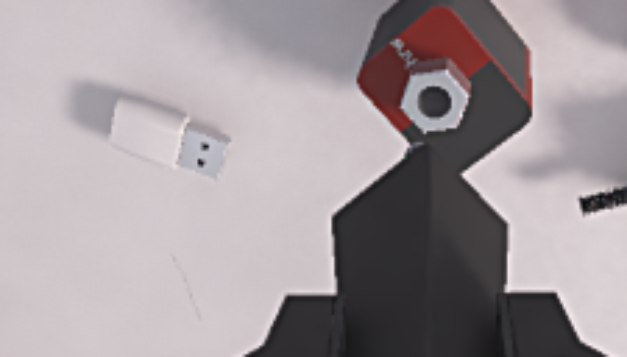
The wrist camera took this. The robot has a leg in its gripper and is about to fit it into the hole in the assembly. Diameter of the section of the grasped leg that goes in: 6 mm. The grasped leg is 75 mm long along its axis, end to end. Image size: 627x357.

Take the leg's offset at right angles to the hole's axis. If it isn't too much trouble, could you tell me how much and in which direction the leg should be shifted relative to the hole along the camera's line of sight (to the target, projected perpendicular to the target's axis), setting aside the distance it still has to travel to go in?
3.4 mm away from the camera
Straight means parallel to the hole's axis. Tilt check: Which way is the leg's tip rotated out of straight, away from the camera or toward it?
The tip is rotated 2° toward the camera.
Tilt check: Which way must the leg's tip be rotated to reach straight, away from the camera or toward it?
The tip must be rotated 2° away from the camera.
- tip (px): [419, 156]
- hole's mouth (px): [434, 102]
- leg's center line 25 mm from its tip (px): [420, 229]
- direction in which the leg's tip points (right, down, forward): [-0.02, -0.64, 0.77]
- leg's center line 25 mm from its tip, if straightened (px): [406, 223]
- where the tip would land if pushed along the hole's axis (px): [433, 87]
